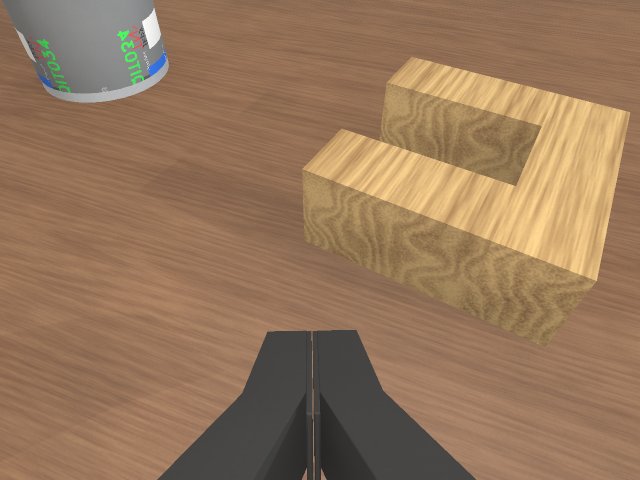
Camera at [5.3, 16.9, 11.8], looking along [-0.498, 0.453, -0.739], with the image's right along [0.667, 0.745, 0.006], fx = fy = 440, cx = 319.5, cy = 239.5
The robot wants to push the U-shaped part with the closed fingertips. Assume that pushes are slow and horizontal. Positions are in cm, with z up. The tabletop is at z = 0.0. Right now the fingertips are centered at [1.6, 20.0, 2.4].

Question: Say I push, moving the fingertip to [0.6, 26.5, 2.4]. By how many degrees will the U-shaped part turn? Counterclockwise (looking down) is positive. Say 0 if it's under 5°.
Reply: 0

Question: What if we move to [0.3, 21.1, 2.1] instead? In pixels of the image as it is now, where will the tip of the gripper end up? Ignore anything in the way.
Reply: [312, 306]

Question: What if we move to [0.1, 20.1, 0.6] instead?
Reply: [279, 352]

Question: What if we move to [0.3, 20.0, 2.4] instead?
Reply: [277, 323]

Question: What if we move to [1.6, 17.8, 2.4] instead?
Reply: [232, 426]
